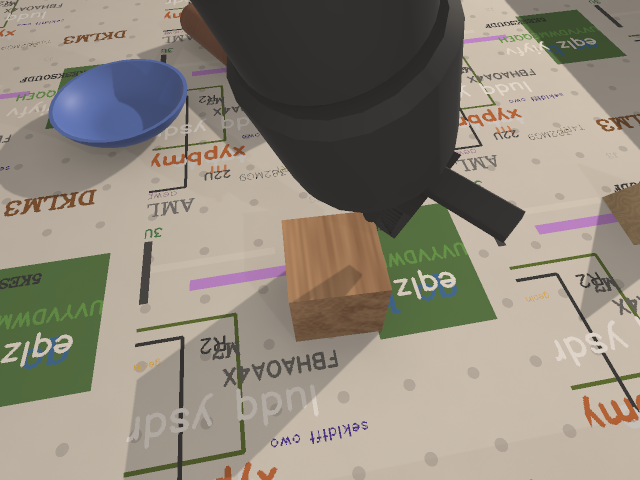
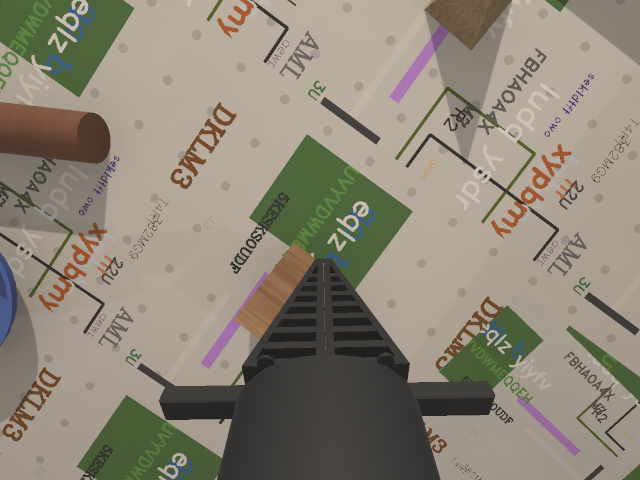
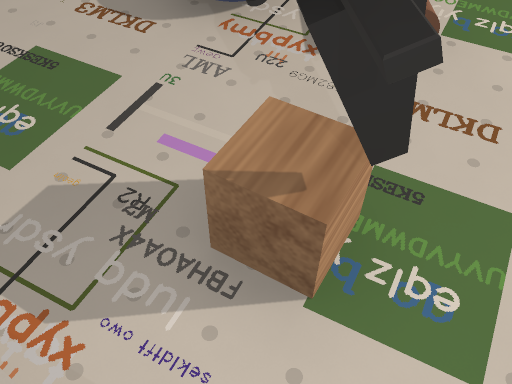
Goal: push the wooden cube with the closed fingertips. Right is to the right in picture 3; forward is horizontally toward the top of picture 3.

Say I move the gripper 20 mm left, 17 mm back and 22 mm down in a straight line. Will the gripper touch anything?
Yes.
